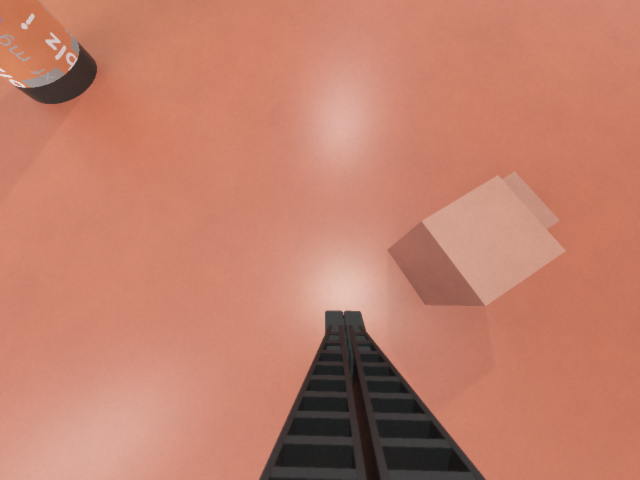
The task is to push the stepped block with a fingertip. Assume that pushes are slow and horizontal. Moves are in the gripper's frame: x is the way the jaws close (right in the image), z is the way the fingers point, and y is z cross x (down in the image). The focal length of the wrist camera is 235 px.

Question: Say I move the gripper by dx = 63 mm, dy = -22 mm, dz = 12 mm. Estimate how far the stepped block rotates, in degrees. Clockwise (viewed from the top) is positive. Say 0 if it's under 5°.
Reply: -16

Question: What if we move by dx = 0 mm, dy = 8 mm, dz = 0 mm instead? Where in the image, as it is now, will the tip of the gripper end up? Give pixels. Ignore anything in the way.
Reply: (342, 334)

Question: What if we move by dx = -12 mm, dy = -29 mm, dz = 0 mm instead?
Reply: (320, 269)

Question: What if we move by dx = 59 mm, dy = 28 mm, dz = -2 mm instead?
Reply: (449, 370)

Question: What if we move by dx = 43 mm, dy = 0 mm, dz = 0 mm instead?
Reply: (423, 323)

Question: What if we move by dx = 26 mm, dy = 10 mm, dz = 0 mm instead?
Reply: (389, 339)
